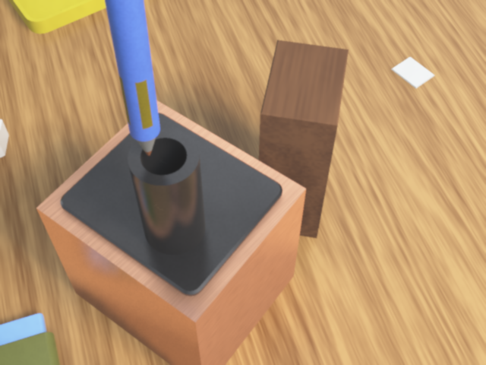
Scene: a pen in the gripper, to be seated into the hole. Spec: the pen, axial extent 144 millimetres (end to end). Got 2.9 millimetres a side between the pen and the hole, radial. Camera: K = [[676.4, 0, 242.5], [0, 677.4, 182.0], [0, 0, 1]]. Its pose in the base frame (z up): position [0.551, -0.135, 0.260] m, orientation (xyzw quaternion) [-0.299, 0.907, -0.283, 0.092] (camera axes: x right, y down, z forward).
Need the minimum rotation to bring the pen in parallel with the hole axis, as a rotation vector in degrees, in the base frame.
[-1, 1, 0]
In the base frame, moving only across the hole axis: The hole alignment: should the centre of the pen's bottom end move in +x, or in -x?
-x
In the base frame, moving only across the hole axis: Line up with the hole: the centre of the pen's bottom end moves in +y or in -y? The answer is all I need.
-y
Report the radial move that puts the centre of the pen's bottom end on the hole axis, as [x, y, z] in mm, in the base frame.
[-3.5, -3.1, 0.0]
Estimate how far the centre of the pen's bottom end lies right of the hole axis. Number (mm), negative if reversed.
-5
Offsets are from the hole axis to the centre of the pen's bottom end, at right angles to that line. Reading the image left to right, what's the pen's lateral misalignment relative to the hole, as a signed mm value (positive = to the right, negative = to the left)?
-5 mm
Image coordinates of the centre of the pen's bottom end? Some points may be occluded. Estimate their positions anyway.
(148, 154)
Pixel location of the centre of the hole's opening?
(163, 156)
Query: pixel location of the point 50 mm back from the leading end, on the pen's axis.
(130, 40)
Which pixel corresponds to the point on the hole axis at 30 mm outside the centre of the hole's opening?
(154, 94)
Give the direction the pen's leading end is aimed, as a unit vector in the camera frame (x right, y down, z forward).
[-0.02, 0.57, 0.82]
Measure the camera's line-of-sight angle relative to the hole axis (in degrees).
37 deg
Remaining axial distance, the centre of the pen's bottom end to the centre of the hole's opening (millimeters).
1 mm
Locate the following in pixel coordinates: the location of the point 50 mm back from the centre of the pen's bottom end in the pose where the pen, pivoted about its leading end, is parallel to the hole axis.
(127, 41)
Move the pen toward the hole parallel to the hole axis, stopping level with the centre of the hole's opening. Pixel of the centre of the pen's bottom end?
(149, 157)
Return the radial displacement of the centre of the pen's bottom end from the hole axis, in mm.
5 mm
